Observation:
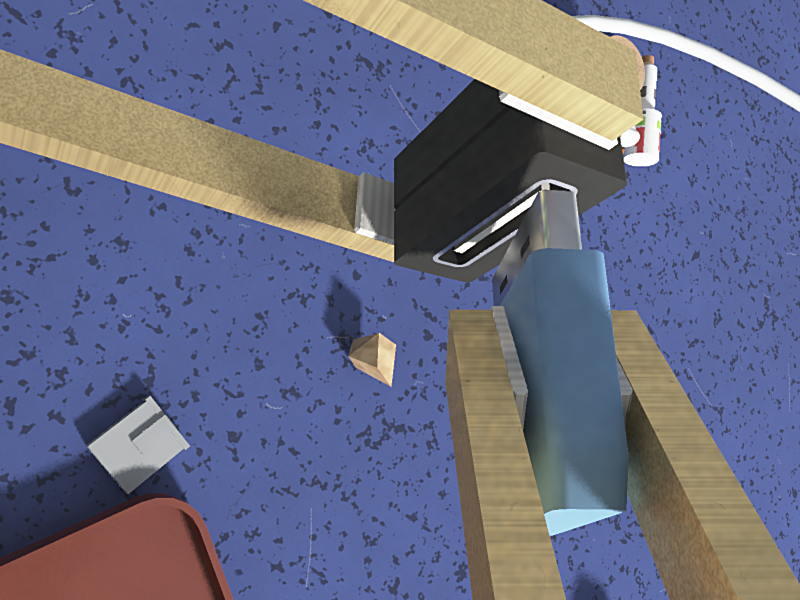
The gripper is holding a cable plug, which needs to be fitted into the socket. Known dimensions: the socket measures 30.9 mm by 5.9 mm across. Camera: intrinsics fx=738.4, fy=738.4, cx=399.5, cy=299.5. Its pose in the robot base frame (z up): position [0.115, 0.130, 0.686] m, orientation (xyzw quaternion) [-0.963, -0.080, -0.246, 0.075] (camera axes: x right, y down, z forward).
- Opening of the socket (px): (498, 228)
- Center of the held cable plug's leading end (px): (529, 240)
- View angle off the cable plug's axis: 63 degrees
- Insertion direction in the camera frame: [0.00, -0.92, 0.39]
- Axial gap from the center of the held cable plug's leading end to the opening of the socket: 7 mm
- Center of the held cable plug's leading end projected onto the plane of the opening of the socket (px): (526, 203)
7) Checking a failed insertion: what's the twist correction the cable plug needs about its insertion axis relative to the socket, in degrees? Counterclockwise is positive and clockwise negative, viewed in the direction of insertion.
-24°
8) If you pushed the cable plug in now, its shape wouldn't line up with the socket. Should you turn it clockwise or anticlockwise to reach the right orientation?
Turn it clockwise.
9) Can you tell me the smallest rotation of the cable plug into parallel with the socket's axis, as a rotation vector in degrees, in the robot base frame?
[0, 0, 0]
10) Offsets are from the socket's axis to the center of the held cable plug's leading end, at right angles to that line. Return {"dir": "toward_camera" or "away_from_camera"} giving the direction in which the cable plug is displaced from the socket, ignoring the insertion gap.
{"dir": "toward_camera"}
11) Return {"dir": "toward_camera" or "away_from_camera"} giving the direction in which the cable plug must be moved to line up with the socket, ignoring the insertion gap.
{"dir": "away_from_camera"}
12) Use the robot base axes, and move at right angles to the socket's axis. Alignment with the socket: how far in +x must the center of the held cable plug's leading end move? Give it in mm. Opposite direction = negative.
1
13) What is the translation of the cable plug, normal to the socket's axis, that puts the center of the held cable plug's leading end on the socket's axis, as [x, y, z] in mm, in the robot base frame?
[1.3, -2.1, -8.6]
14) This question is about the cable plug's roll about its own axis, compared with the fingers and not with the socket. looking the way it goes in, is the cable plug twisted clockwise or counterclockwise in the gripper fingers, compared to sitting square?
clockwise
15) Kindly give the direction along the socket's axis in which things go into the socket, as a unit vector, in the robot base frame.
[0.00, 0.97, -0.24]
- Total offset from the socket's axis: 9 mm
